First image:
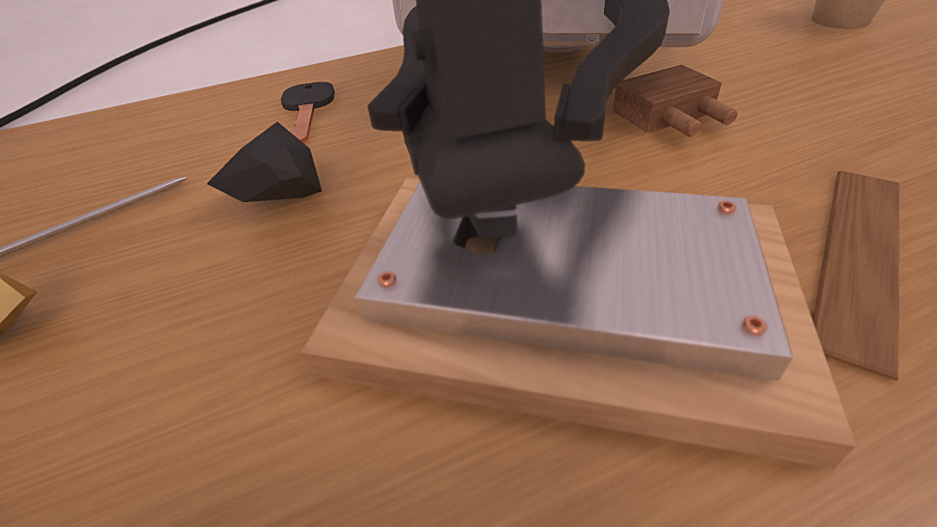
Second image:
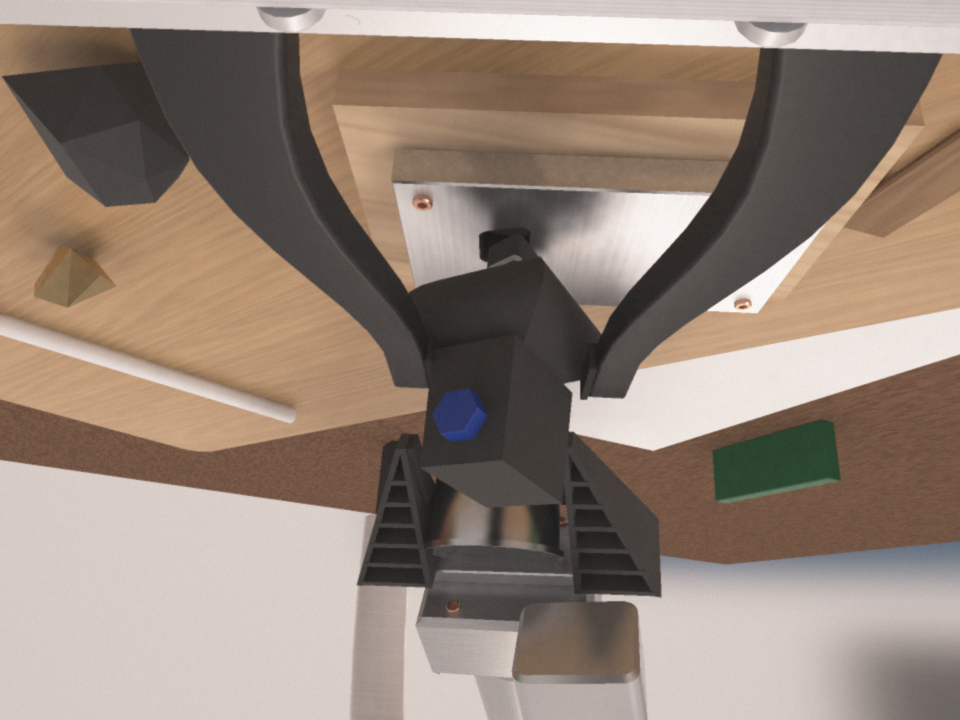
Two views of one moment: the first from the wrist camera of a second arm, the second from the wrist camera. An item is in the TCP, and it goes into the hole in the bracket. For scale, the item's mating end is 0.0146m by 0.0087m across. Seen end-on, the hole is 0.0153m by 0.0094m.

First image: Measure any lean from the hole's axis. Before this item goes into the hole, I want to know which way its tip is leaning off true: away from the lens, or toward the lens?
Toward the lens
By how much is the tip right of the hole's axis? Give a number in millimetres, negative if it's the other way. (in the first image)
3
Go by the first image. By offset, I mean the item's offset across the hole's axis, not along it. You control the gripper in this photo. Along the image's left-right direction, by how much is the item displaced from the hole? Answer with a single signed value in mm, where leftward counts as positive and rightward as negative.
-3 mm
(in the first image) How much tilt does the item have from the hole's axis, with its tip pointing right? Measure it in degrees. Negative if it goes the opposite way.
1
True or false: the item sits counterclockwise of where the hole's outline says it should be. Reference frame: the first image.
True.
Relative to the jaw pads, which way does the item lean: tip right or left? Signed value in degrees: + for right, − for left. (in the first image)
3
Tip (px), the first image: (491, 223)
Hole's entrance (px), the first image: (479, 230)
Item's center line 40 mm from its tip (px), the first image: (476, 41)
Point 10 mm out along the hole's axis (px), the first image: (476, 195)
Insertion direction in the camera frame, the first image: [0.07, 0.73, 0.68]
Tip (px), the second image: (517, 256)
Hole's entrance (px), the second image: (504, 248)
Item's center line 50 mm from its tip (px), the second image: (493, 483)
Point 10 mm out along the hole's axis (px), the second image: (501, 289)
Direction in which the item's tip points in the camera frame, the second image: [0.11, -0.88, 0.46]
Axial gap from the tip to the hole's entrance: 2 mm
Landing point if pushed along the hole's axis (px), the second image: (517, 247)
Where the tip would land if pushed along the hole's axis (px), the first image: (491, 230)
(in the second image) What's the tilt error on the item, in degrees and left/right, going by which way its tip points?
3° right
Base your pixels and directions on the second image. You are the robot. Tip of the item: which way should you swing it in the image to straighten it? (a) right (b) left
b
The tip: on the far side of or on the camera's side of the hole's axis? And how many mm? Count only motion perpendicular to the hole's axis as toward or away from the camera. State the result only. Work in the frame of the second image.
0 mm
